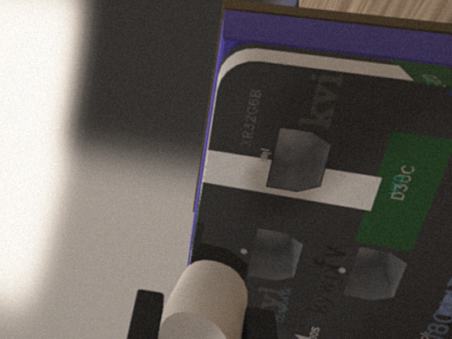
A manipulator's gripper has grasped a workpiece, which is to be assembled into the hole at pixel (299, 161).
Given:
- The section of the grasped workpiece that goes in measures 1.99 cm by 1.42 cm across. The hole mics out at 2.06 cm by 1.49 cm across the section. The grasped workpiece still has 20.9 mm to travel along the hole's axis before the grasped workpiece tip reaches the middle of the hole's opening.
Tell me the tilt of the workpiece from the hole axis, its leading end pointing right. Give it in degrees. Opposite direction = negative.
6
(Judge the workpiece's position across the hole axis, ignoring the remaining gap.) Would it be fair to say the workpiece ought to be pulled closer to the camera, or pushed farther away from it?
pulled
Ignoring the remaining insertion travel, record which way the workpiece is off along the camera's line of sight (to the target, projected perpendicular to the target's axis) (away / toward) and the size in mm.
Away, 26 mm
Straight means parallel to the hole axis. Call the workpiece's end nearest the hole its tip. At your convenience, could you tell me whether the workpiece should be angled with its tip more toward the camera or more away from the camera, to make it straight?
Toward
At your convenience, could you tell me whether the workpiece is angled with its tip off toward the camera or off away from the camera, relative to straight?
Away
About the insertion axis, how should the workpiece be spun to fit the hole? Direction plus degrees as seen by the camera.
CW 3°
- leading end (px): (220, 280)
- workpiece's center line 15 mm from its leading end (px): (210, 306)
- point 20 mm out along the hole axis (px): (308, 201)
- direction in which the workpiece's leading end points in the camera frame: [0.35, -0.07, 0.93]
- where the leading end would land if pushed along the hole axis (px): (222, 233)
